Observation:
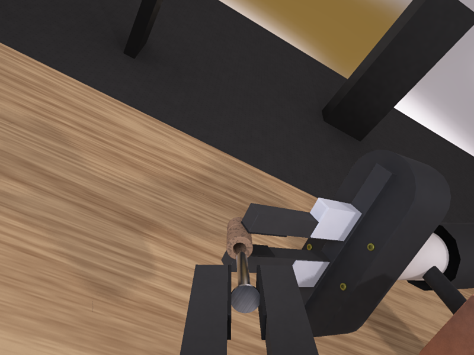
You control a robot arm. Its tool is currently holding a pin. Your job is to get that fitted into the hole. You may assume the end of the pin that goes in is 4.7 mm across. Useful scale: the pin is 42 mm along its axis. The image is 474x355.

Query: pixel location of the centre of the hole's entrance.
x=239, y=248
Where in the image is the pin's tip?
x=241, y=251
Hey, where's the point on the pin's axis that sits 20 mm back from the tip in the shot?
x=242, y=270
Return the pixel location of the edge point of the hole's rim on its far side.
x=239, y=254
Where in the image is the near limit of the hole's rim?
x=239, y=242
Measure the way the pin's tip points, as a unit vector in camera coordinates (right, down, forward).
[-0.02, -0.19, 0.98]
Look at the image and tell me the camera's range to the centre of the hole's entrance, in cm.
19.6 cm
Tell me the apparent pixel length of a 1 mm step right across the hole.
1.9
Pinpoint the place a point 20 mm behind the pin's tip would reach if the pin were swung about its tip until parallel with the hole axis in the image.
x=242, y=276
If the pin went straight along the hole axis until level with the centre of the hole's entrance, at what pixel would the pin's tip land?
x=239, y=227
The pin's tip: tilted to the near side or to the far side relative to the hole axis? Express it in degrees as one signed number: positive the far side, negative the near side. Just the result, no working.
7
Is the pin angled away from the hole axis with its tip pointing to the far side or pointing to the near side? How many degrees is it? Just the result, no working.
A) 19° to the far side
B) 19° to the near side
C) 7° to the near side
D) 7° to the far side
D
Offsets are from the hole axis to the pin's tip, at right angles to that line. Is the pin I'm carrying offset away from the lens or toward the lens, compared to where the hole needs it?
It's offset toward the lens.
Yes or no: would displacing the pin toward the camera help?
No
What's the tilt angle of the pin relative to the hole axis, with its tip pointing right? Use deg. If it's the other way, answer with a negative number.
-1
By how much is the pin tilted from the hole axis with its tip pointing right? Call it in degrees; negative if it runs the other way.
-1
